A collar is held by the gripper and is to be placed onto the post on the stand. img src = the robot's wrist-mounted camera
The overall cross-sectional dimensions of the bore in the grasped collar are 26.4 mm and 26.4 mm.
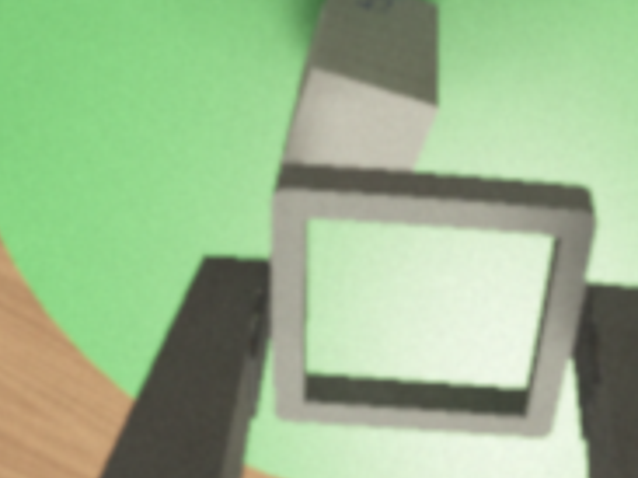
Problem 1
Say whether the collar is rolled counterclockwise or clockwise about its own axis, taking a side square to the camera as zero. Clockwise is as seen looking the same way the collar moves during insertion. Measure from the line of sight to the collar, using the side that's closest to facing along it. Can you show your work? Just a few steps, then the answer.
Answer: Across its leading end, its midline runs from (277, 284) to (571, 305)
Square to the camera, that would run from (277, 290) to (572, 298)
So it's rolled about 3° clockwise
So: Clockwise
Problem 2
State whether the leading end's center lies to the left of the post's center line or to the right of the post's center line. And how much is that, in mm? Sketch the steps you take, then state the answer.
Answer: Leading end at (424, 294), post at (355, 143)
Gap along the axis ≈ 9.0 mm
Pushed straight on, it lands at (425, 250)
Its miss has a component of 76.4 px right
Scale that way ≈ 8.65 px/mm
Offset = 76.4 / 8.65 = 8.8 mm
So: Right, 8.8 mm
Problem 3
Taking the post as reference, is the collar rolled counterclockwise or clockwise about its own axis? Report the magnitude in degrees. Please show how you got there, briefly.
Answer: Across its leading end, its midline runs from (277, 284) to (571, 305)
Matched to the post, that would run from (282, 253) to (559, 334)
So it's rolled about 15° counterclockwise
So: Counterclockwise, 15°
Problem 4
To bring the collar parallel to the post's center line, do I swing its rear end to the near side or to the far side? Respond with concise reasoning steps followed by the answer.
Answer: If it were straight, the collar would be seen about 35° from end-on
It's seen about 39° from end-on
Its rear end leans 39 - 35 = 4° to the far side, so its leading end points to the near side
So: Near side
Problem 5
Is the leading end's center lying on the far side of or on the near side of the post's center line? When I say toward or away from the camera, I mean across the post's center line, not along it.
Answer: Far side
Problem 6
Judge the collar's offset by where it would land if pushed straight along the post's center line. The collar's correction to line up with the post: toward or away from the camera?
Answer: Toward
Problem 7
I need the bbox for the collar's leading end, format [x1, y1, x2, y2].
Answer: [276, 160, 595, 409]
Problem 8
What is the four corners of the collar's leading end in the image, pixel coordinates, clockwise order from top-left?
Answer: (276, 160), (595, 183), (549, 409), (278, 390)
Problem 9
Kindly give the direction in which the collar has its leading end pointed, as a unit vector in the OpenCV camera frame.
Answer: [0.06, -0.70, 0.71]
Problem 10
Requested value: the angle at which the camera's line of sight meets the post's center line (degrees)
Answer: 28°
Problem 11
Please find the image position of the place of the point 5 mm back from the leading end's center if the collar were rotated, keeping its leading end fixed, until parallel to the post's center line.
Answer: (424, 320)
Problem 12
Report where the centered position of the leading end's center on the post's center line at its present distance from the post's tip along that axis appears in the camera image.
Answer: (350, 182)
